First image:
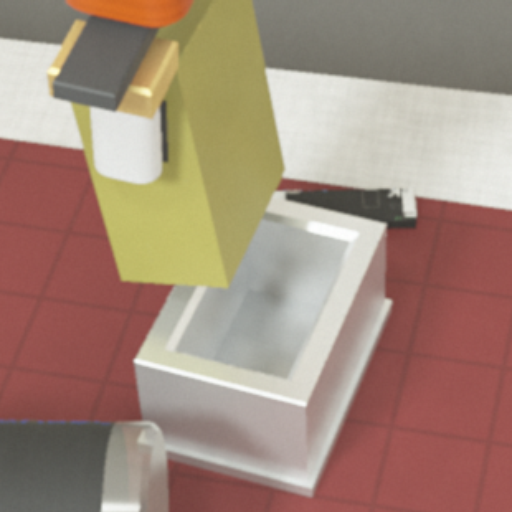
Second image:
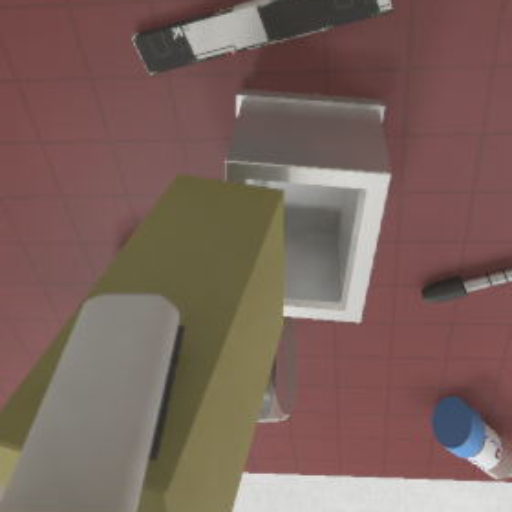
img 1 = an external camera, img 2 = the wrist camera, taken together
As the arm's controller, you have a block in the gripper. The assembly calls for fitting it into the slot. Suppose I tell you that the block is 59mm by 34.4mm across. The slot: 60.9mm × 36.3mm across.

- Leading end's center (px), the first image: x=206, y=224
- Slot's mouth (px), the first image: x=264, y=289
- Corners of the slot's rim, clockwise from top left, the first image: x=243, y=210, x=350, y=236, x=286, y=375, x=173, y=346
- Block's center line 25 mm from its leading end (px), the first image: x=190, y=159
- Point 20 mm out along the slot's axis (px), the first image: x=262, y=244
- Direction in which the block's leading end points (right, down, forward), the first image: [0.13, 0.73, 0.68]
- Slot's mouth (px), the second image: x=300, y=251
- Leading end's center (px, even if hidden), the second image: x=234, y=252
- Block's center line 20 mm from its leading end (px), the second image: x=211, y=302
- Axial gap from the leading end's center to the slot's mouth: 11.6 mm
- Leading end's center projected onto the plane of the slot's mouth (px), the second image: x=239, y=226
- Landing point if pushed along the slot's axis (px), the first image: x=208, y=250
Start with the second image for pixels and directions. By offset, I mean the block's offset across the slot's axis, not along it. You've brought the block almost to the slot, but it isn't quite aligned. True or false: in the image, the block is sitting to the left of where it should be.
True
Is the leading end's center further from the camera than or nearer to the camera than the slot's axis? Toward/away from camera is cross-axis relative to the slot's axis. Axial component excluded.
Nearer
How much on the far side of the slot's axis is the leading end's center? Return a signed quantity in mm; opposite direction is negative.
-9.0
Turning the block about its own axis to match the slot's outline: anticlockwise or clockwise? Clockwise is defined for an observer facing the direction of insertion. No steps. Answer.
Clockwise
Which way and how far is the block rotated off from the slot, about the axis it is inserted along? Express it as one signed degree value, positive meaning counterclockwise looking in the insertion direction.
+3°
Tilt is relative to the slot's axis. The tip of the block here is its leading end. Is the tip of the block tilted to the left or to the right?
The tip is tilted to the right.
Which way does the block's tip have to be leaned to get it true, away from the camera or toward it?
Toward
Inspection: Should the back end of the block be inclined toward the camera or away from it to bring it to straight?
The back end should be inclined 4° away from the camera.
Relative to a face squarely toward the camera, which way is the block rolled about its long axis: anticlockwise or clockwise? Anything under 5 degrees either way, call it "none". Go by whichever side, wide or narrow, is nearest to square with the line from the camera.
Anticlockwise
